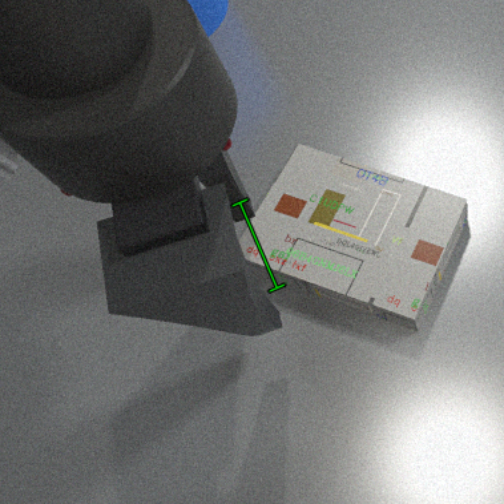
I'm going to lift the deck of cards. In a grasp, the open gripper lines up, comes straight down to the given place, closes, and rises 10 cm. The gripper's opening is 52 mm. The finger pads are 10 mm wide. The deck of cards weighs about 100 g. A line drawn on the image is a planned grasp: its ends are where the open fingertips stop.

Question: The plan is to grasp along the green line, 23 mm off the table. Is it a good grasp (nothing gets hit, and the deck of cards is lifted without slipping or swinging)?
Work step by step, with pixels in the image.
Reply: Open fingertips: [239, 202] and [277, 288]
Way in: clear.
Between the pads: nothing. They close 4 mm short of it.
Answer: No
